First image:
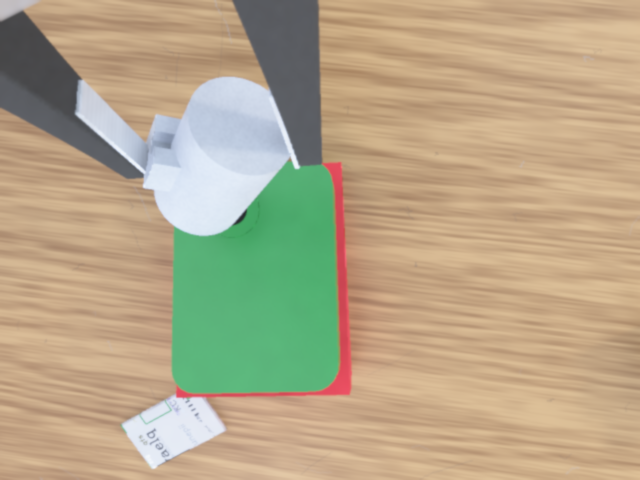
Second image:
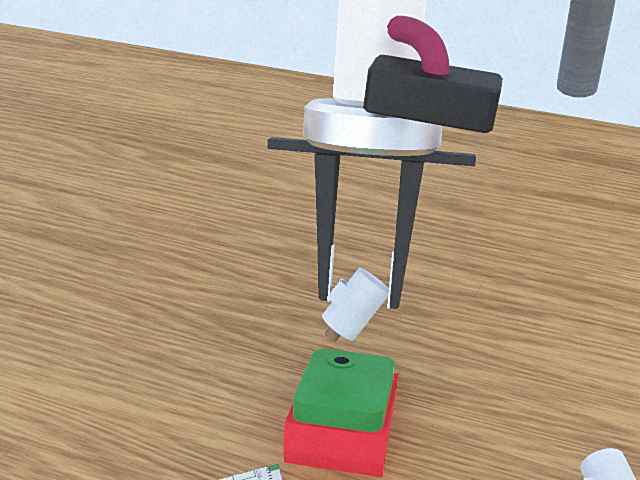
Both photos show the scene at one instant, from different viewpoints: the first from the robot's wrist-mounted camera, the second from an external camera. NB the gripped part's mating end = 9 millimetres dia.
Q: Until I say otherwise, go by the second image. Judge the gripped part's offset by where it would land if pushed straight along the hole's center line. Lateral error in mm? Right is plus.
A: -8 mm
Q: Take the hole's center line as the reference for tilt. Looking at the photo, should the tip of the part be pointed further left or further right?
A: It should be pointed further right.
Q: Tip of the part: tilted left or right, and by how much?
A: Left by 34°
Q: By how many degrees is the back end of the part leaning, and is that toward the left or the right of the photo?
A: 34°, toward the right.
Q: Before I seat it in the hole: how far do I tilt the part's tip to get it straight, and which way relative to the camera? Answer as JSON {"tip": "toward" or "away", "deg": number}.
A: {"tip": "away", "deg": 8}
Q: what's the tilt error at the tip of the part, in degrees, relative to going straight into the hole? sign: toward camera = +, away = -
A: +8°
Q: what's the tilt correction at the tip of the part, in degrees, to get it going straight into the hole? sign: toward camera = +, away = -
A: -8°
